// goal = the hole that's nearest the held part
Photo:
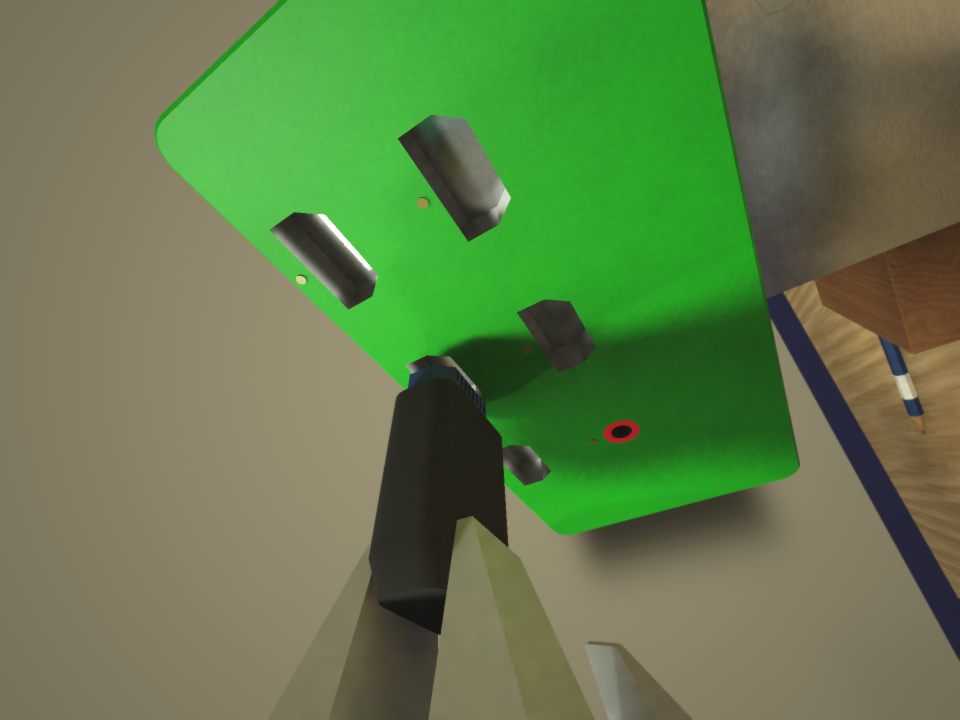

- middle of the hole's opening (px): [448, 384]
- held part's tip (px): [452, 392]
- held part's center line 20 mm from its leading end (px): [449, 464]
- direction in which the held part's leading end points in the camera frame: [-0.01, -0.68, 0.73]
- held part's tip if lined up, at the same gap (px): [447, 395]
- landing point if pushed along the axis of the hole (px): [453, 381]

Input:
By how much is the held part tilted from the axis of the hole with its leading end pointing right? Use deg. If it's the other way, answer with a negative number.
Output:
-0.8

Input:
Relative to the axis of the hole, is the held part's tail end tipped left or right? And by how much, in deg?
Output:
right, 0.8°

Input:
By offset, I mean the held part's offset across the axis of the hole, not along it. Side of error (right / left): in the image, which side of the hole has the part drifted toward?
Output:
Right

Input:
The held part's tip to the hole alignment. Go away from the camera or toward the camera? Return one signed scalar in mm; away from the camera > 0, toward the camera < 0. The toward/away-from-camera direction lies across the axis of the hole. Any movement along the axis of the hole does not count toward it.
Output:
0.9

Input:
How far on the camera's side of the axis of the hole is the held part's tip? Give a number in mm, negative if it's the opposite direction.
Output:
0.9

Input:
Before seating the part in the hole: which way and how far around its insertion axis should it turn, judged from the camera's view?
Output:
counterclockwise 2.4°

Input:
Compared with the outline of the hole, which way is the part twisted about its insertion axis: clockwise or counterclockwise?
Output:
It's twisted clockwise.
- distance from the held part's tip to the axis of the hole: 1.4 mm
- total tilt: 0.8°
